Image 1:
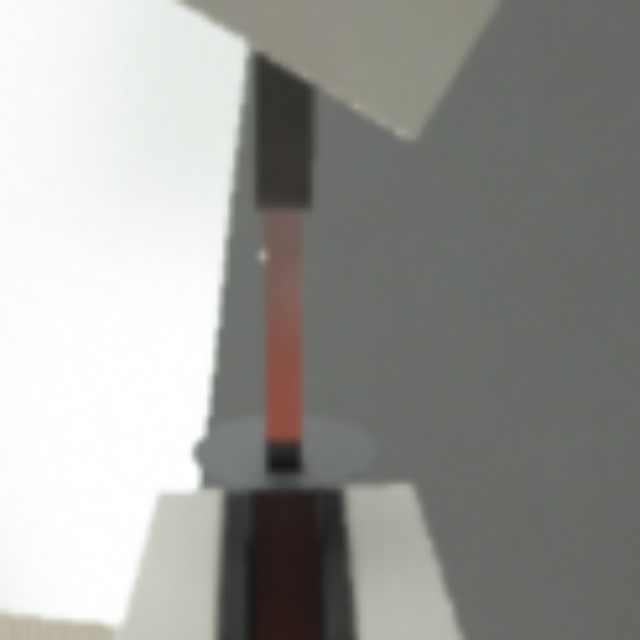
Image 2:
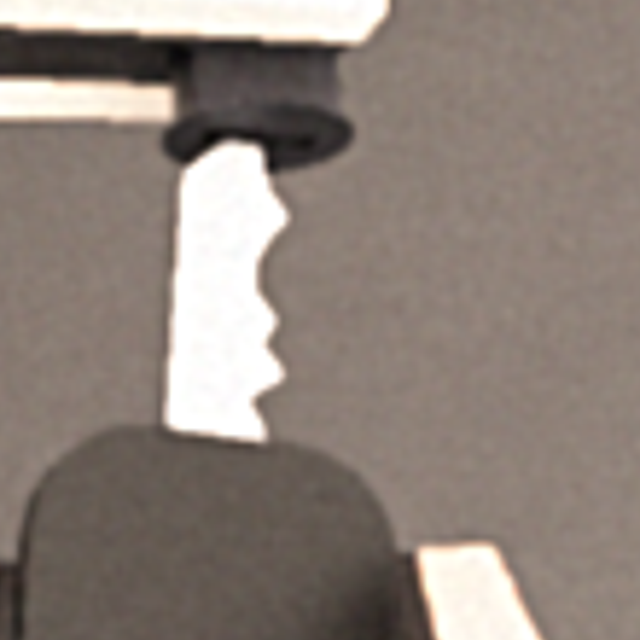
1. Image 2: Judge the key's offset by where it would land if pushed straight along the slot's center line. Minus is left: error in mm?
-1.5 mm

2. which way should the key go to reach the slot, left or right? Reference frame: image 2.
right

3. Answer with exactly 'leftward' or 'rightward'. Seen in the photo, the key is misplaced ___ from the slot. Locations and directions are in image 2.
leftward

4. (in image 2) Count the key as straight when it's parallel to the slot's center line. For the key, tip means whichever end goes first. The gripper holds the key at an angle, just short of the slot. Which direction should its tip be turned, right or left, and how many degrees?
Left, 6 degrees

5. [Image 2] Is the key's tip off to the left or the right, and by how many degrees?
The right, 6°

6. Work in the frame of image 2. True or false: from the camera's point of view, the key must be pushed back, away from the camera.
True

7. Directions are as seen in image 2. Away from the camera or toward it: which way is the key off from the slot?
toward
